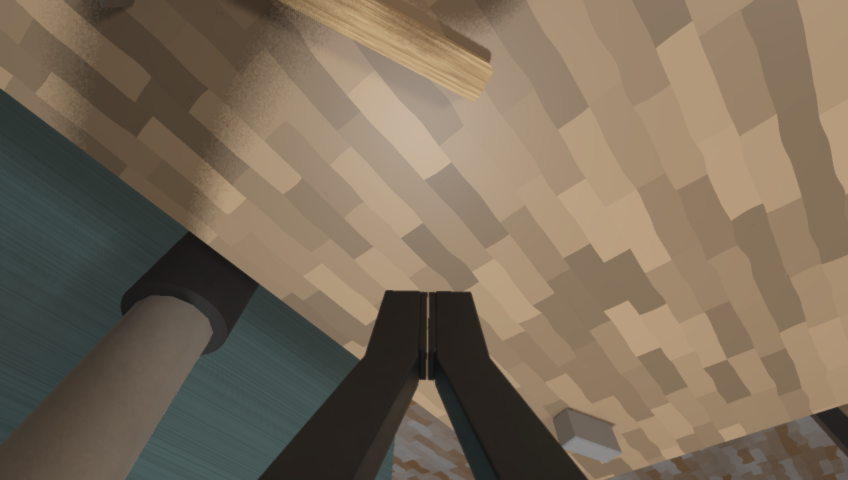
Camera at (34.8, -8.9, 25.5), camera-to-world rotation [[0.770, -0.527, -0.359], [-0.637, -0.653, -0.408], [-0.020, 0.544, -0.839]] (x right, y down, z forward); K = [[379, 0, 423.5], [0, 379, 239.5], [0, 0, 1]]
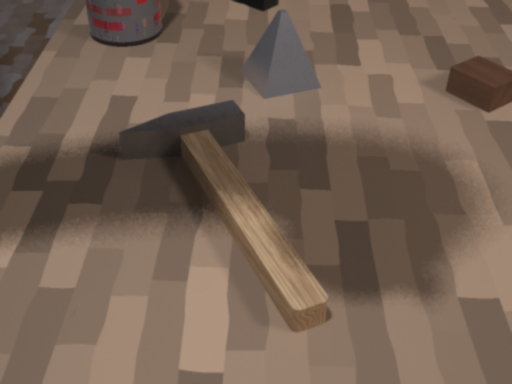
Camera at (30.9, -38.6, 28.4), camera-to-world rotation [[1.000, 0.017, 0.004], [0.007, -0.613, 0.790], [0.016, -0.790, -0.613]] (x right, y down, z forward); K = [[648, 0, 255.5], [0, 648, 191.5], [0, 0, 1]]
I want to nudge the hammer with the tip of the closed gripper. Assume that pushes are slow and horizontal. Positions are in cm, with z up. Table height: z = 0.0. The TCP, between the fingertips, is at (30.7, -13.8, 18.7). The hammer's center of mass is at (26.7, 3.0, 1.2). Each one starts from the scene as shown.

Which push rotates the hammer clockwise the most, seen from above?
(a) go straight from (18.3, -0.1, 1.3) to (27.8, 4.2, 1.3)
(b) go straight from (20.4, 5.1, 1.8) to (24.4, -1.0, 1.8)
(a)

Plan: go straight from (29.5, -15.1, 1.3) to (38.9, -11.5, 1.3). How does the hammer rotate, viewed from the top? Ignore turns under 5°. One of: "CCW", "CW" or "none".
CCW

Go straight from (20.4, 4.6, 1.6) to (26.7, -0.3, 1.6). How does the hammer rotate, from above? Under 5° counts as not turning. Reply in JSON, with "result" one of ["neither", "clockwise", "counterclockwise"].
{"result": "counterclockwise"}

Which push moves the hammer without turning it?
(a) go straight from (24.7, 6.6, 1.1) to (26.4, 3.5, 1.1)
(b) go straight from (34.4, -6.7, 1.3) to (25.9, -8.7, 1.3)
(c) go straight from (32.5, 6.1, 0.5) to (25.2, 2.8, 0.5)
(a)

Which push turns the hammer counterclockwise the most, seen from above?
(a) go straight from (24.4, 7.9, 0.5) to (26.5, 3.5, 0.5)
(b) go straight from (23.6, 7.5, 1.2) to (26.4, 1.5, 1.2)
(b)

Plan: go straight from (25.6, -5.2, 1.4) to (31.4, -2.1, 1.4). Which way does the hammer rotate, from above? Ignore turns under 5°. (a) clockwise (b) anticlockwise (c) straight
b

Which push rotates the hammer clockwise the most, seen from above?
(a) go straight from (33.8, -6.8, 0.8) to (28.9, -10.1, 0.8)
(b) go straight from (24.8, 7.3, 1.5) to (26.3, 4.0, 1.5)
(a)
